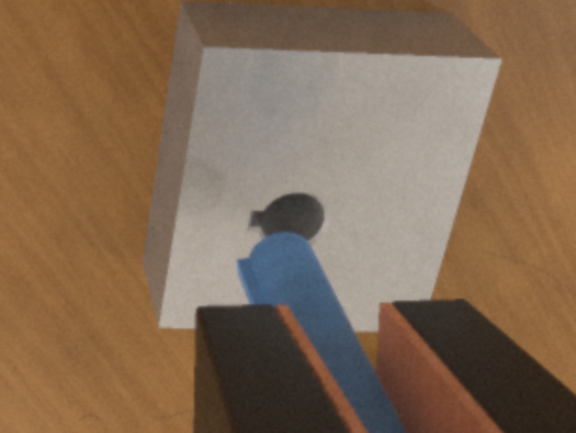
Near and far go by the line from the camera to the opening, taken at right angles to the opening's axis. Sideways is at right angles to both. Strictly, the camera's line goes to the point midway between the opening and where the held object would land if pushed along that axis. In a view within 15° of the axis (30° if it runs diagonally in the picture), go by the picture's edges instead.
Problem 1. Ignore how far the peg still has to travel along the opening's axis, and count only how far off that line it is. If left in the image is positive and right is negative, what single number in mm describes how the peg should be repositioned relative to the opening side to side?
-3.9 mm

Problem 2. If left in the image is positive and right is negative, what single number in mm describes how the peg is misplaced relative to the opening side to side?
+3.9 mm

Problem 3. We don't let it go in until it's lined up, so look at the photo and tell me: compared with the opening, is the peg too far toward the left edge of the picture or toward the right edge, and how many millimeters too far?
Toward the left edge, 3.9 mm

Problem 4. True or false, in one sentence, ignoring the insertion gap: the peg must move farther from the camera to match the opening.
True, it must move farther from the camera.

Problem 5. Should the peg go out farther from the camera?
Yes

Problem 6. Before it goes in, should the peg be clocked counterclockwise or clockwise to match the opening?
clockwise

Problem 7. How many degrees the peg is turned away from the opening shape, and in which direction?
12° counterclockwise

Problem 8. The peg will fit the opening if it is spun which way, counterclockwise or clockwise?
clockwise
